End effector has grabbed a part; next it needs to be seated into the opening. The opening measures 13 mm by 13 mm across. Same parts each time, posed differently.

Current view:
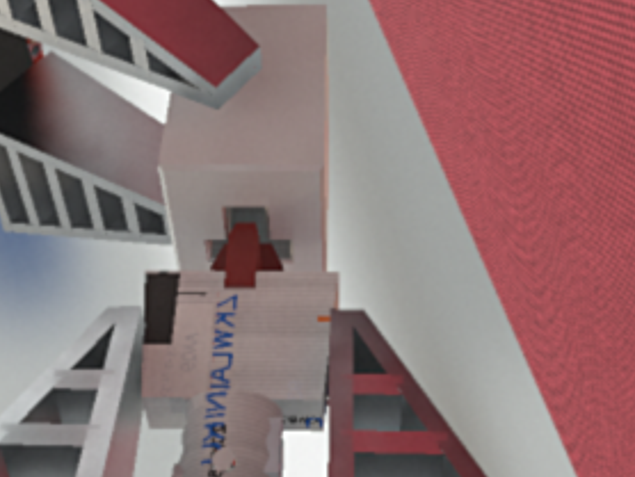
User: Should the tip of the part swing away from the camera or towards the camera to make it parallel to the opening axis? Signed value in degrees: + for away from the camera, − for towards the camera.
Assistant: 0
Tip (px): (247, 237)
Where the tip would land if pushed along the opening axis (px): (247, 235)

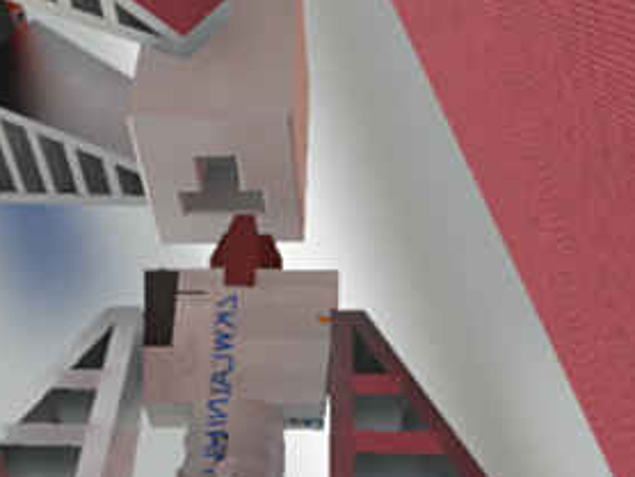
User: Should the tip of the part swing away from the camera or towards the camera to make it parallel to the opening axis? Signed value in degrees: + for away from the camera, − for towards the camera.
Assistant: 6
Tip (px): (246, 228)
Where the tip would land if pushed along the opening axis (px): (248, 205)

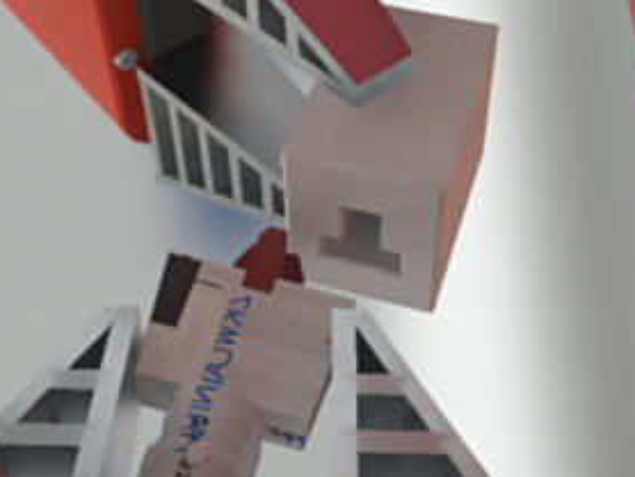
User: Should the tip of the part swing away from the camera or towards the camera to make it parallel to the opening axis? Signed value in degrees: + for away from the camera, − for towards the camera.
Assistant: -3
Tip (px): (277, 243)
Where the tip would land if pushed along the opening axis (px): (284, 227)

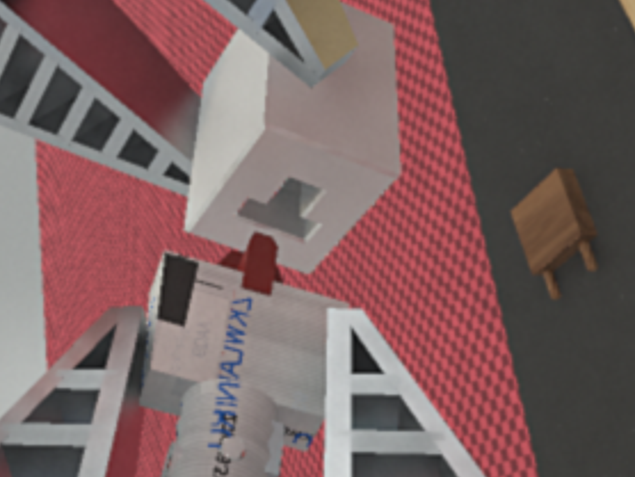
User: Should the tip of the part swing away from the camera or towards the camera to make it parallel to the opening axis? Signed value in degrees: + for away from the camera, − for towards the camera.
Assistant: -7
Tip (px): (256, 249)
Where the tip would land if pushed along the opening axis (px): (260, 198)

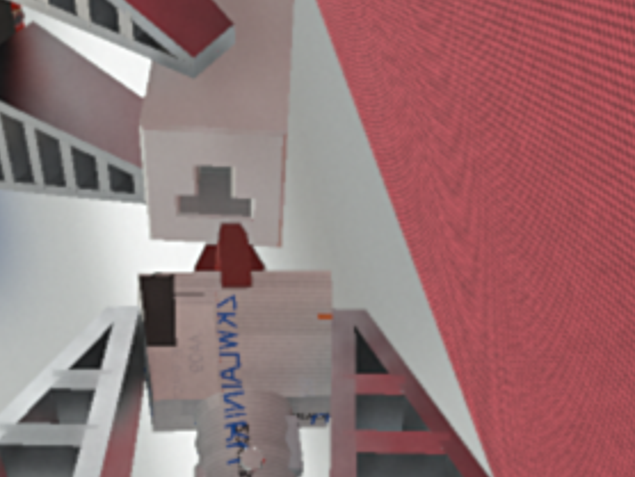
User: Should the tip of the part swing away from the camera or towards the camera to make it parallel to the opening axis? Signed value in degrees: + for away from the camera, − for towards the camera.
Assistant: -1
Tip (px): (228, 237)
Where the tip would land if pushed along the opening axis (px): (236, 155)
